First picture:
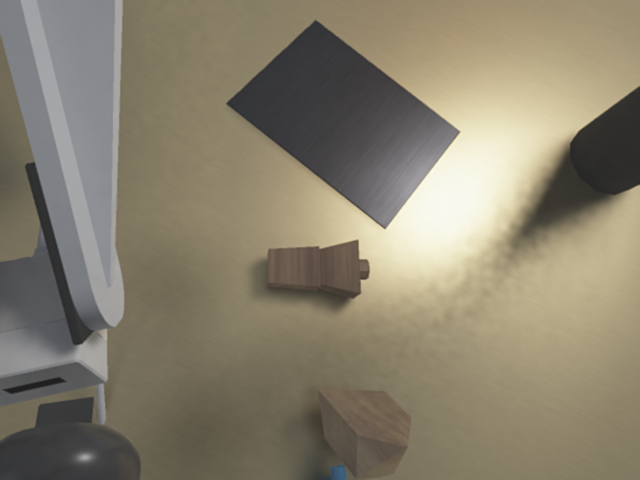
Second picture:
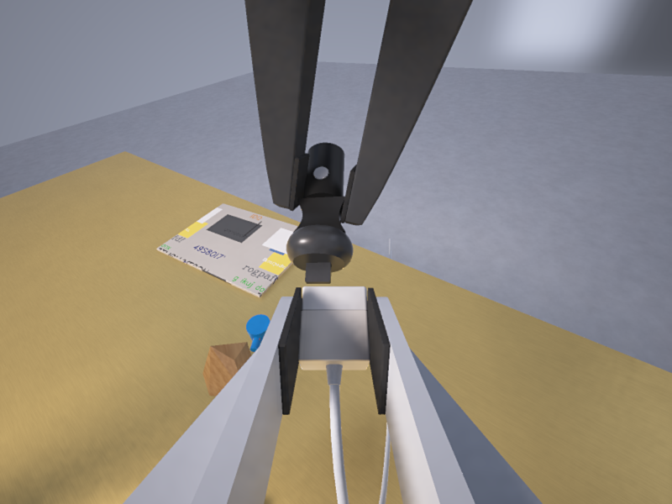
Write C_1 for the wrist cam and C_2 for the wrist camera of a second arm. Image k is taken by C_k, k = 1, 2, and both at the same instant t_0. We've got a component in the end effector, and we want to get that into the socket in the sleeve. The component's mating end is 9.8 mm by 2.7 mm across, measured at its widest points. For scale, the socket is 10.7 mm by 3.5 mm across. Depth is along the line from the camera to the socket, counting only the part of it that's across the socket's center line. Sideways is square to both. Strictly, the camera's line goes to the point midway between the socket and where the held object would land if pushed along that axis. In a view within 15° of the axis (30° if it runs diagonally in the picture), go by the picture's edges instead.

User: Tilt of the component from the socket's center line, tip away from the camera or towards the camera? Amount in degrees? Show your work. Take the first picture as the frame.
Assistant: Tip at (68, 402)
10 mm back along its center line: (62, 456)
If it were straight, that would be at (67, 457)
The difference has a component of 1.4 px towards the camera
At about 1.26 px/mm, that's 1.4 / 1.26 = 1.1 mm
Its tail end leans asin(1.1 / 10) = 6° that way, so its tip points away from the camera
Answer: 6 degrees away
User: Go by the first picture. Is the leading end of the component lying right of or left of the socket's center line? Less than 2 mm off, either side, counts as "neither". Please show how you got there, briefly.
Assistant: Tip at (68, 402), socket at (35, 385)
Gap along the axis ≈ 5.0 mm
Pushed straight in, it lands at (69, 377)
Its miss has a component of 34.3 px right
Scale that way ≈ 5.79 px/mm
Offset = 34.3 / 5.79 = 5.9 mm
Answer: right
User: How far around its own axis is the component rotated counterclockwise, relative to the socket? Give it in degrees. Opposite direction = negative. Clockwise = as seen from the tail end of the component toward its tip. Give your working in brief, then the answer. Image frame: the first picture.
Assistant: Across its tip, its midline runs from (42, 406) to (94, 399)
Matched to the socket, that would run from (43, 407) to (93, 397)
So it's rolled about 8° clockwise
Answer: -8
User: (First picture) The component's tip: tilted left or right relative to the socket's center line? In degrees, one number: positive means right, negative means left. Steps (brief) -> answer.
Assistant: Tip at (68, 402)
10 mm back along its center line: (62, 456)
If it were straight, that would be at (67, 457)
The difference has a component of 5.4 px left
At about 6.29 px/mm, that's 5.4 / 6.29 = 0.9 mm
Its tail end leans asin(0.9 / 10) = 5° that way, so its tip points right
Answer: 5
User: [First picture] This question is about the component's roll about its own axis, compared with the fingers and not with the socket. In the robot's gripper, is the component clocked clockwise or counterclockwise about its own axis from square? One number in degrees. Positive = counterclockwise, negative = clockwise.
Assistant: -8
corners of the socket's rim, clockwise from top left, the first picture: (1, 389), (59, 376), (67, 381), (11, 394)
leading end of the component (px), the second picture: (317, 282)
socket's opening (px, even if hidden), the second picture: (334, 294)
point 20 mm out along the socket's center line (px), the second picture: (334, 250)
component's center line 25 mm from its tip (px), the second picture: (321, 226)
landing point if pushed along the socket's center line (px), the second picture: (317, 294)
